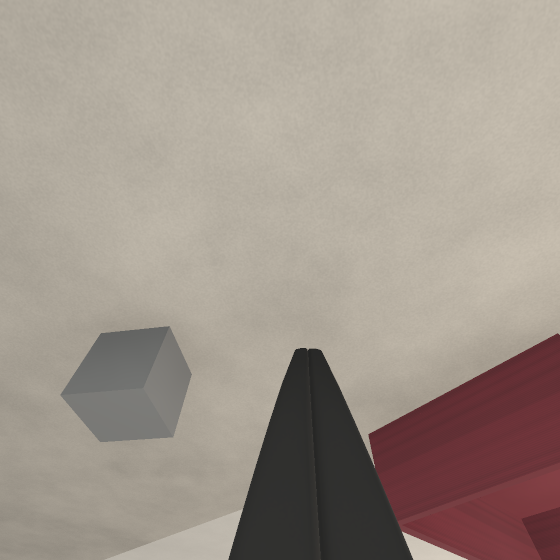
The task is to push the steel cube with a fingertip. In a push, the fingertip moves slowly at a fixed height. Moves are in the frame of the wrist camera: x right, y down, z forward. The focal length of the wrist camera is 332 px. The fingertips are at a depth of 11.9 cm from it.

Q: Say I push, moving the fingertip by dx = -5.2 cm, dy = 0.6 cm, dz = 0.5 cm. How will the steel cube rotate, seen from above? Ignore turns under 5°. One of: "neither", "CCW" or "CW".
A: neither
